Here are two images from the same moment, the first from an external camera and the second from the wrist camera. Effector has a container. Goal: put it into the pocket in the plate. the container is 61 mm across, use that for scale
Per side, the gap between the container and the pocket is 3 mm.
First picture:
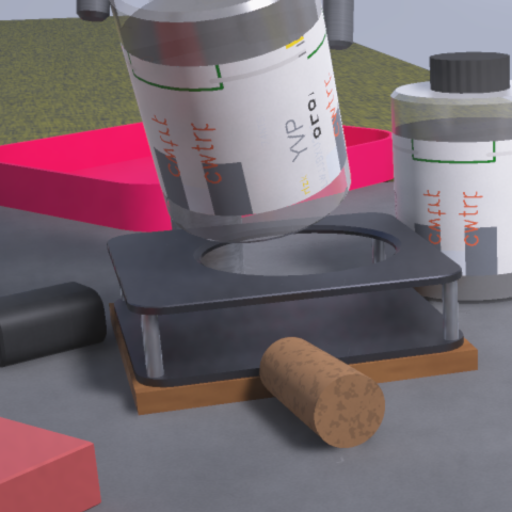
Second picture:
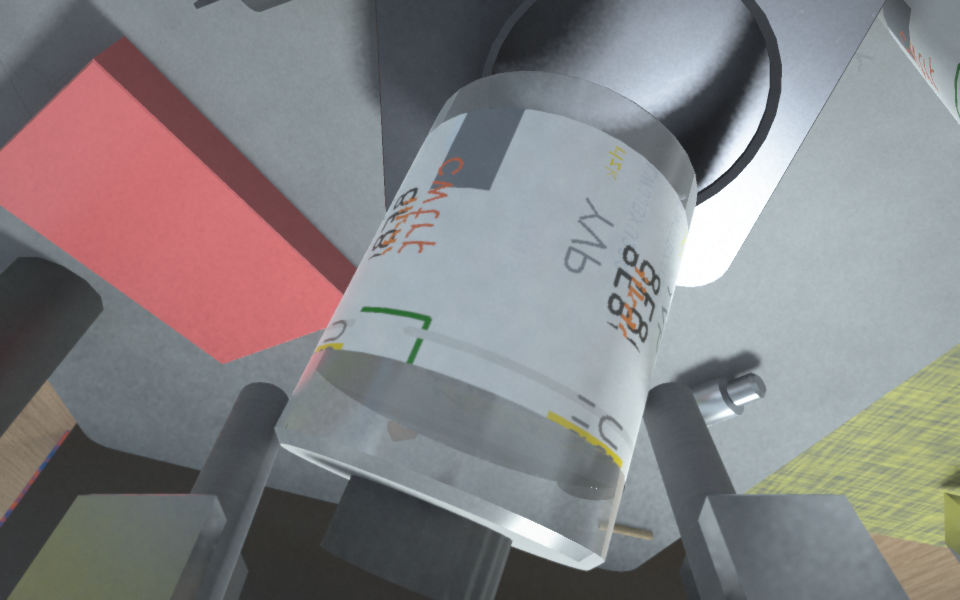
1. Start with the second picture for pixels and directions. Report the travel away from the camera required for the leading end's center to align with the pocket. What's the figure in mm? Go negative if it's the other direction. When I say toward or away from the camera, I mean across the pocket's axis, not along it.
-3.3
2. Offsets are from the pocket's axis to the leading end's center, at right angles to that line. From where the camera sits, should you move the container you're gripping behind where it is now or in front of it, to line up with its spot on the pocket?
In front
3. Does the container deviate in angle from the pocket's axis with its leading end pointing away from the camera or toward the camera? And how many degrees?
Toward, 16 degrees
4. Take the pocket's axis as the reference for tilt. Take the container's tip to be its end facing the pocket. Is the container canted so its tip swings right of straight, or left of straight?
Right
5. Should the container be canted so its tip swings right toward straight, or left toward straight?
Left
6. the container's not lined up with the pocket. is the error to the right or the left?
to the left
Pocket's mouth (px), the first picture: [298, 248]
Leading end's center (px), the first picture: [260, 194]
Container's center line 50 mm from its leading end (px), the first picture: [229, 56]
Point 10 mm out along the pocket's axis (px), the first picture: [296, 219]
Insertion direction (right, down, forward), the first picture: [0.01, 0.94, 0.34]
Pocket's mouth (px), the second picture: [621, 114]
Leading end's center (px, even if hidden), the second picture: [560, 174]
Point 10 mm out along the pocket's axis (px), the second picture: [621, 136]
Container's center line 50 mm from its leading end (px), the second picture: [484, 369]
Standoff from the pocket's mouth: 20.8 mm
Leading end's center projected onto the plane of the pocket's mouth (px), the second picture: [565, 126]
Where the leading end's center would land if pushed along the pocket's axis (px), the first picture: [265, 255]
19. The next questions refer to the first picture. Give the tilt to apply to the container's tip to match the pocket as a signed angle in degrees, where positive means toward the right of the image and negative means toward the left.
-7°
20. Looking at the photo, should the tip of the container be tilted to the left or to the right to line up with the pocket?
To the left.
